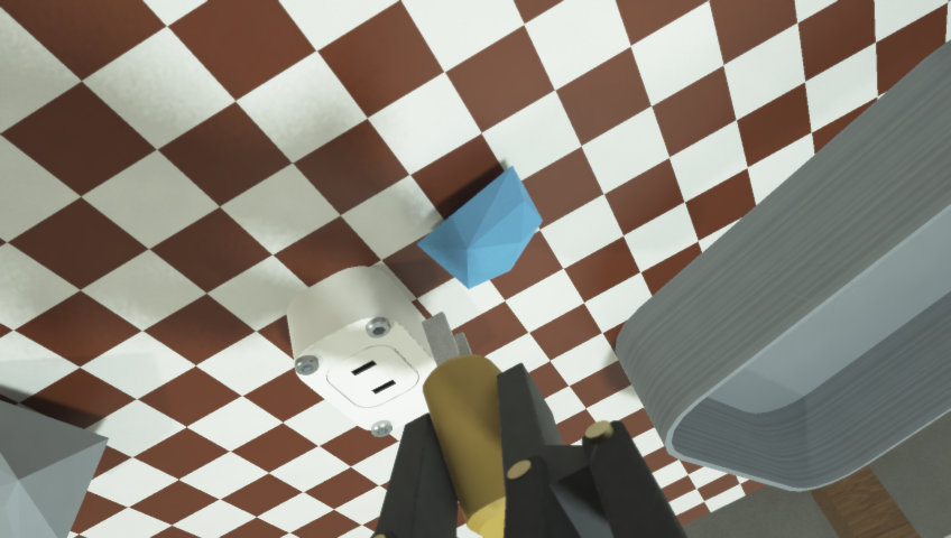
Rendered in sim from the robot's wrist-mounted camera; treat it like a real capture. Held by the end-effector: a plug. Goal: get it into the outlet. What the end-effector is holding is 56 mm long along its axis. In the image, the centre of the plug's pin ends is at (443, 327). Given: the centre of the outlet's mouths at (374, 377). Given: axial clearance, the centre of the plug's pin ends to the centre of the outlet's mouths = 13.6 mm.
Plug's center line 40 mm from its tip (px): (492, 460)
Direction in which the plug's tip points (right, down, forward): [-0.32, -0.73, 0.60]
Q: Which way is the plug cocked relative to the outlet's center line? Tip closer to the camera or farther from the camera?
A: Closer
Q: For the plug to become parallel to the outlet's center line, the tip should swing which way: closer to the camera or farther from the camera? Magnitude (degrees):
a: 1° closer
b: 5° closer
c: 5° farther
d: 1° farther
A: c
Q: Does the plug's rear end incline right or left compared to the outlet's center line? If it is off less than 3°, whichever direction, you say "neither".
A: neither
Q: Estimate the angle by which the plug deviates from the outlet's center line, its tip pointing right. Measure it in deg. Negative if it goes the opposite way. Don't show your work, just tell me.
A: -2
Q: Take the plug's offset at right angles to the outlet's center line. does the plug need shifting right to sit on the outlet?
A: no
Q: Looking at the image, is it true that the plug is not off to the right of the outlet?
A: No
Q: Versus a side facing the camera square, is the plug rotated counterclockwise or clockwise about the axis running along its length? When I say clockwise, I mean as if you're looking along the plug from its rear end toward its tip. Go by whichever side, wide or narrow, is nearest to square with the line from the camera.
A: Counterclockwise
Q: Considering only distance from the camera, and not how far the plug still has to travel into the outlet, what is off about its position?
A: It is too close to the camera
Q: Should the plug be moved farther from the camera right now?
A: Yes
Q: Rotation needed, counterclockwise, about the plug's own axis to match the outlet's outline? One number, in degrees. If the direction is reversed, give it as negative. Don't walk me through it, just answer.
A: -2
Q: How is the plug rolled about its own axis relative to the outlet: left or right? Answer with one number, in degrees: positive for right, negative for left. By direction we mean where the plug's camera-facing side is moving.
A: -2
